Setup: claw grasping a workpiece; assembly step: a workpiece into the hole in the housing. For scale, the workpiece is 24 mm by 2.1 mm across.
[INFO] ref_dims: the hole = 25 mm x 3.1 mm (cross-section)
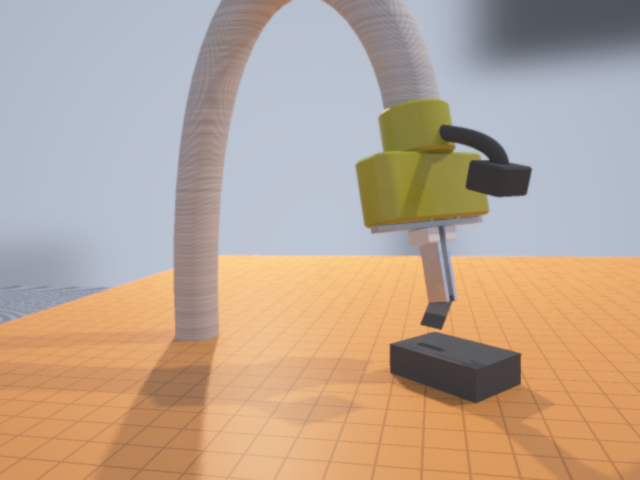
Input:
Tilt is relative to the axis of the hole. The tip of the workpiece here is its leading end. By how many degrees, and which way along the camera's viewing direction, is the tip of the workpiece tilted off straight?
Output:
26° toward the camera

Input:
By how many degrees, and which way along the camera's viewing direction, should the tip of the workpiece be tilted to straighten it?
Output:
26° away from the camera

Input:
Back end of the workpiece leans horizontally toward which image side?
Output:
Right

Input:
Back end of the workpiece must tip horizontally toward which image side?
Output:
Left

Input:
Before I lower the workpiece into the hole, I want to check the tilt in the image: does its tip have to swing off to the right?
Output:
Yes
